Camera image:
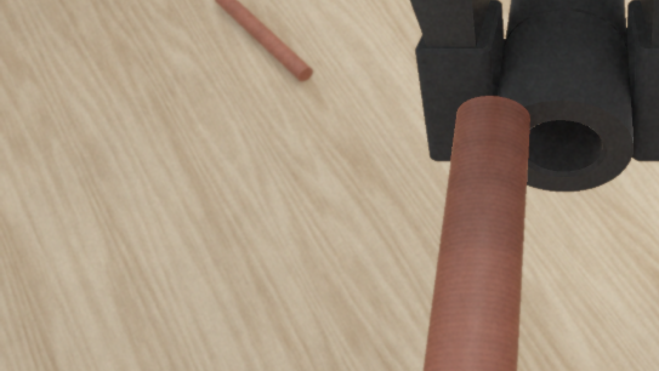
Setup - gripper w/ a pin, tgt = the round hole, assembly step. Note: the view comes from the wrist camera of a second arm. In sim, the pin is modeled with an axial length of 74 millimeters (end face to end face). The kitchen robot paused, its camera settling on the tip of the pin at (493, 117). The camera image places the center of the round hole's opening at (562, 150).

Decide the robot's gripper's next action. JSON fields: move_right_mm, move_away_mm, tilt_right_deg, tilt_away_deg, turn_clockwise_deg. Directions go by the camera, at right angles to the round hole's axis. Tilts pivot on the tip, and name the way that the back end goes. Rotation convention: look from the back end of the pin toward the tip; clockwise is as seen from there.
{"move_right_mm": 9.1, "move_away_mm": 6.8, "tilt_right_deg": -2, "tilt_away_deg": -8, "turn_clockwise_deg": 0}

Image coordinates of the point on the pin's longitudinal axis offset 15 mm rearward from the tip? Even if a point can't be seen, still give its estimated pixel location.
(483, 229)

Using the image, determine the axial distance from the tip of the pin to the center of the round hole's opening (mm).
1.4

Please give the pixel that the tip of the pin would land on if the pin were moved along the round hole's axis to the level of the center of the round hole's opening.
(494, 109)

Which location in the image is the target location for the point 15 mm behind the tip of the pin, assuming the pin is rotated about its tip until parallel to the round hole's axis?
(479, 219)
